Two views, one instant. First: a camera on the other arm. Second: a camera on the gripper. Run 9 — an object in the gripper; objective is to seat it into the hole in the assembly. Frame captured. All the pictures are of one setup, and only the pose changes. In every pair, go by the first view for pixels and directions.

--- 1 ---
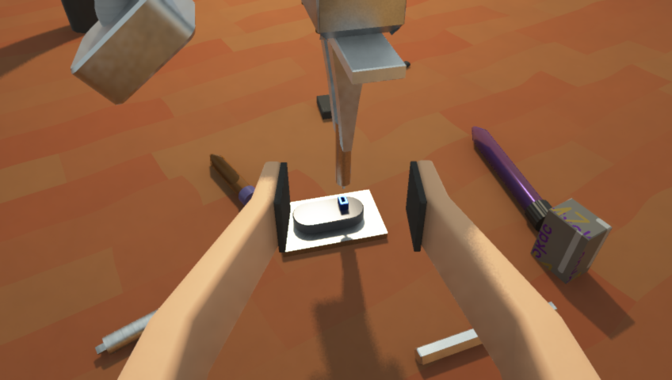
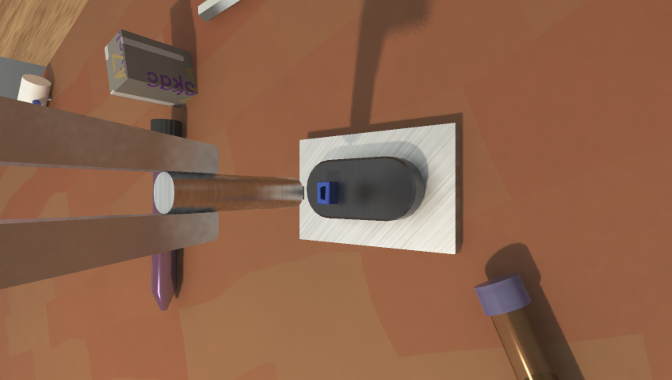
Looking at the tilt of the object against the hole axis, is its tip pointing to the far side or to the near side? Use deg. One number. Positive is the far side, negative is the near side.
0.0

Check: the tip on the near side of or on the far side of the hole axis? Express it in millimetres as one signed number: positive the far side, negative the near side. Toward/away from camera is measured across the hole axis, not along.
0
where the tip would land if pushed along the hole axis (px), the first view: [343, 199]

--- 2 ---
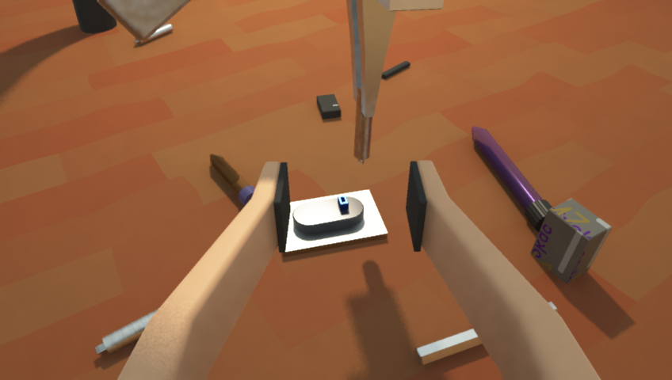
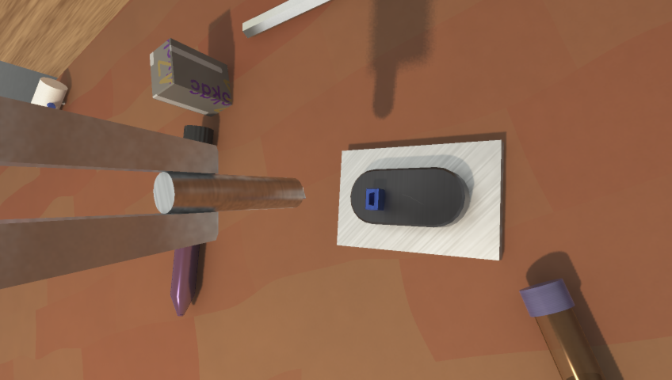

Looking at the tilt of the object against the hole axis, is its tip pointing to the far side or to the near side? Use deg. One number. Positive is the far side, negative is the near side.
-6.0

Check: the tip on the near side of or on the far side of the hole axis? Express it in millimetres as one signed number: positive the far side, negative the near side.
3
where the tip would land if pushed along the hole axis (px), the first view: [359, 196]
